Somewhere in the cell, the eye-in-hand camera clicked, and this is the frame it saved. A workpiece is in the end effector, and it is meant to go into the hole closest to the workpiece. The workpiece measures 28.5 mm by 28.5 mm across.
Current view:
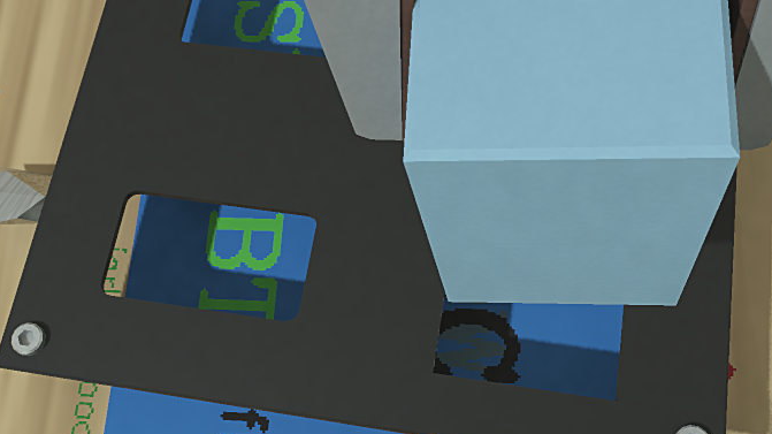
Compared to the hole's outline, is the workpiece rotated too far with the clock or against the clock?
against
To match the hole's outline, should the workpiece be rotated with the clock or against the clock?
with
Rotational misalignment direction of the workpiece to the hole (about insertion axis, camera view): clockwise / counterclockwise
counterclockwise
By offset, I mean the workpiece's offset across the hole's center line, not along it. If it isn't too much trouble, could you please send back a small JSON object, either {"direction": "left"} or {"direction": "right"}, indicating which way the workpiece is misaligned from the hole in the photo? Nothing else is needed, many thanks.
{"direction": "left"}
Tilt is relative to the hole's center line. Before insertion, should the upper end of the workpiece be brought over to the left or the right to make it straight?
right
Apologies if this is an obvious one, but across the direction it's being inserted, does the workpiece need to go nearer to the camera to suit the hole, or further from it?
nearer
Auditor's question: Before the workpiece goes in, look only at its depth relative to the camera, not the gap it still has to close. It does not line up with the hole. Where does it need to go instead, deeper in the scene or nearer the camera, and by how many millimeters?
Nearer the camera, 1.2 mm
